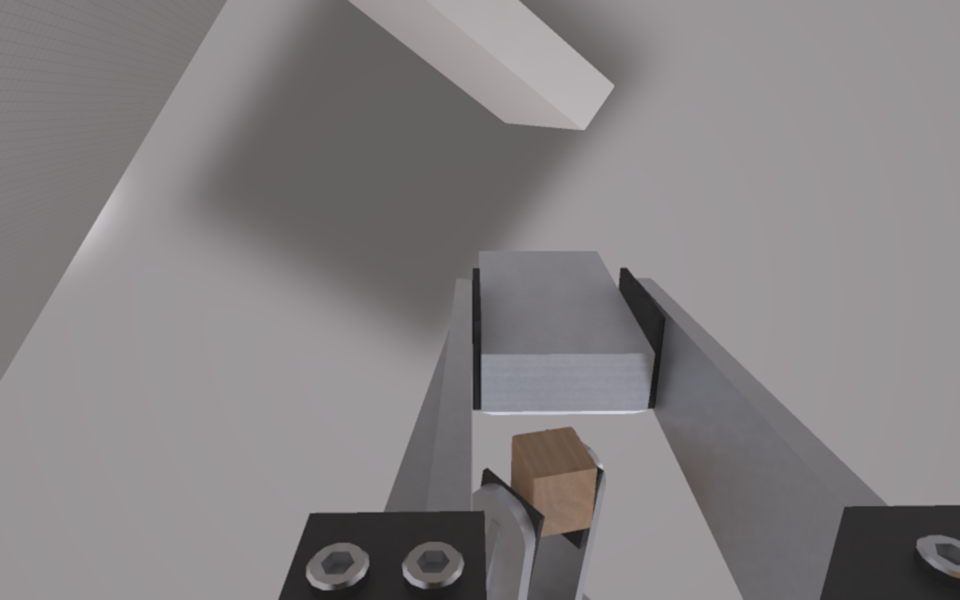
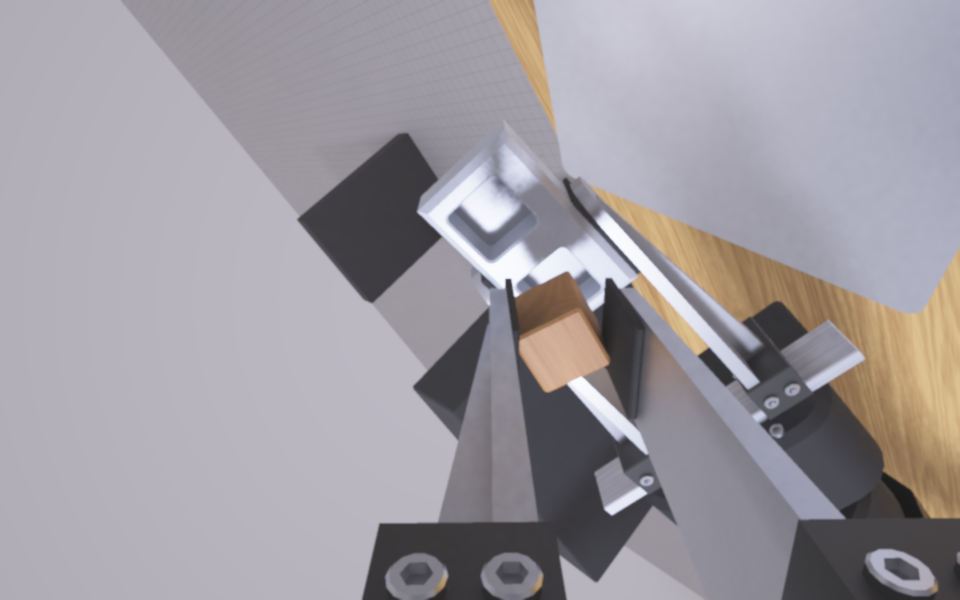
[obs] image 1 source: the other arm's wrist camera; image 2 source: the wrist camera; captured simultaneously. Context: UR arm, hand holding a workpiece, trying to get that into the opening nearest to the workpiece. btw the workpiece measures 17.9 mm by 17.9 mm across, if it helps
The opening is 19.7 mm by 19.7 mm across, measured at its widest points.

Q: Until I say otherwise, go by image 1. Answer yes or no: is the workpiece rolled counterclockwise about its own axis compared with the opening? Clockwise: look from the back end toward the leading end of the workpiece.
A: no
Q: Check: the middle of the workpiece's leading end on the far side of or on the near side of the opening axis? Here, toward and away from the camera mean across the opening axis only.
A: far side
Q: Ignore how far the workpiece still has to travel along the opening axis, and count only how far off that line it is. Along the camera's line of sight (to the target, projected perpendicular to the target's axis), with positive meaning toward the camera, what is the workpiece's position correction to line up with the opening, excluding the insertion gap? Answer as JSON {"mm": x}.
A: {"mm": 8}
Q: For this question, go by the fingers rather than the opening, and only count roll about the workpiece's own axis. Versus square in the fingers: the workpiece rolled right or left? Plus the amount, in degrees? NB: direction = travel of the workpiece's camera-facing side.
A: 30.1° left
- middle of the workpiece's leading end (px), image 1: [553, 449]
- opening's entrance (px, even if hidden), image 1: [566, 382]
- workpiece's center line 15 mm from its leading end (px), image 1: [550, 493]
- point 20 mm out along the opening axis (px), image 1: [561, 452]
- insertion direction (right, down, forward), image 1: [0.00, -0.91, -0.41]
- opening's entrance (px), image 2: [559, 287]
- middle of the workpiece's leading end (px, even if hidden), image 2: [553, 309]
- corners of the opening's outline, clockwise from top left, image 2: [514, 286], [563, 246], [603, 288], [555, 326]
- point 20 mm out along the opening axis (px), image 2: [567, 320]
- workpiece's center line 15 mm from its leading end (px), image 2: [559, 339]
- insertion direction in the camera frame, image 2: [-0.01, -0.47, 0.88]
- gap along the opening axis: 25 mm
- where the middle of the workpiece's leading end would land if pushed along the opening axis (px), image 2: [544, 269]
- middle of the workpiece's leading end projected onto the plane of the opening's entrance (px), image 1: [558, 365]
